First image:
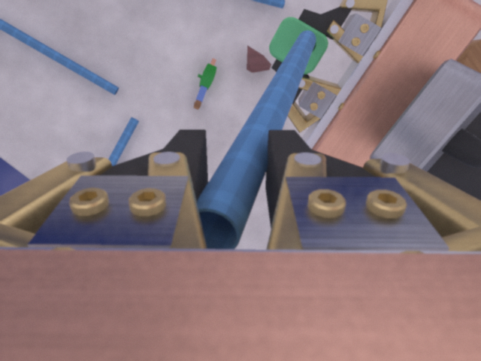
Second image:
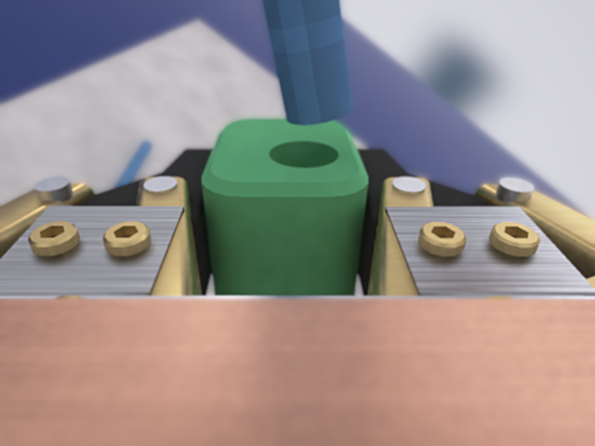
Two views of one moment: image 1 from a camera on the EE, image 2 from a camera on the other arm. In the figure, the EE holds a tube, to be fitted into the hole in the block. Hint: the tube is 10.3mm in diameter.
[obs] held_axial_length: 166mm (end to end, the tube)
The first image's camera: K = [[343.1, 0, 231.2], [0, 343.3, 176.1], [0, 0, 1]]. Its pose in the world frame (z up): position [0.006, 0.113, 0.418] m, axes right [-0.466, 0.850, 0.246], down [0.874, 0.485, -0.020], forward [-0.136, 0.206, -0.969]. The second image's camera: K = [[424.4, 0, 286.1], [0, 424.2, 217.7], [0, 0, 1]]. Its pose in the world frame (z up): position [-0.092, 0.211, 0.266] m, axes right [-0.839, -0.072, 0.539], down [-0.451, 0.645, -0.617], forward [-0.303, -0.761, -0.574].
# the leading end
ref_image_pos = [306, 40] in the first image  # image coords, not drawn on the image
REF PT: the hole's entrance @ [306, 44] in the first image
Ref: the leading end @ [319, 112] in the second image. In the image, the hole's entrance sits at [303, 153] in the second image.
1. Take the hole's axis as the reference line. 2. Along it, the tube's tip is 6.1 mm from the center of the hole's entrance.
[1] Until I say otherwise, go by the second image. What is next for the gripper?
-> Swing the tube's back end 11° right, pivoting on its leading end. Shift the tube 2.1 mm left and 1.5 mm to the near side. Then guide it straight in.
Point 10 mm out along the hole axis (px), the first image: [306, 45]
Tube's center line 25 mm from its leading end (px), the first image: [301, 50]
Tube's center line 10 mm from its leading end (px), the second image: [307, 43]
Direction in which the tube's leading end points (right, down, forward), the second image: [0.20, 0.84, 0.50]
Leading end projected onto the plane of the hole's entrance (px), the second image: [317, 150]
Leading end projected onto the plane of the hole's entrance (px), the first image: [306, 39]
